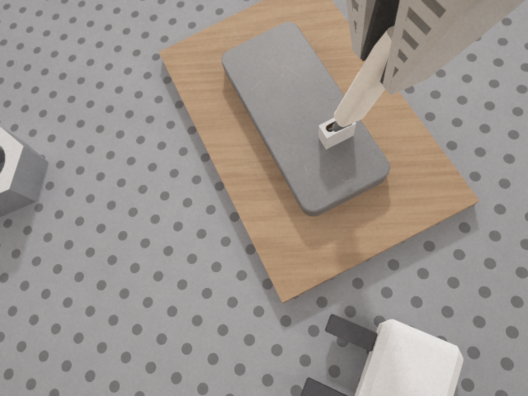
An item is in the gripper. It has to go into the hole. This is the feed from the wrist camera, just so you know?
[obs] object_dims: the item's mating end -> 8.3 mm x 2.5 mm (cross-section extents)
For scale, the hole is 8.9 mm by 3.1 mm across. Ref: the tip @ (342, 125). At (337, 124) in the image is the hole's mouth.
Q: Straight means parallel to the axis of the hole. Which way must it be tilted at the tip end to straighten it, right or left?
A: right
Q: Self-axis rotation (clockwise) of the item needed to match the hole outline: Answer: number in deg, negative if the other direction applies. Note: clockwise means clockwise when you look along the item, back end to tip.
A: 2
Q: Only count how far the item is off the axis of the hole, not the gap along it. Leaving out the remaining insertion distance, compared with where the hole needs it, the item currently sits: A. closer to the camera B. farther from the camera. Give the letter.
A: A
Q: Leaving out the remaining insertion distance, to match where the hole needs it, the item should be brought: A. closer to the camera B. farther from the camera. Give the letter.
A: B
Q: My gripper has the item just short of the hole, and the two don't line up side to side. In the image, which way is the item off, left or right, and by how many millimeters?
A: Right, 1.7 mm
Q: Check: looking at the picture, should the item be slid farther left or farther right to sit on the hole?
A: Farther left
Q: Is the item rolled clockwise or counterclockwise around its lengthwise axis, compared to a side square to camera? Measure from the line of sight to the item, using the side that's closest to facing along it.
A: Clockwise
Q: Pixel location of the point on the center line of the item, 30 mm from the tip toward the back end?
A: (375, 75)
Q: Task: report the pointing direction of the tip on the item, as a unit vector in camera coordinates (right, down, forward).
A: [-0.11, 0.29, 0.95]
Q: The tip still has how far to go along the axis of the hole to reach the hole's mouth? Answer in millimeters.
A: 3.1 mm
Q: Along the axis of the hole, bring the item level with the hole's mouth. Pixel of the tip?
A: (341, 129)
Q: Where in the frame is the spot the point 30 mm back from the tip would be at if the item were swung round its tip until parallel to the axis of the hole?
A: (349, 74)
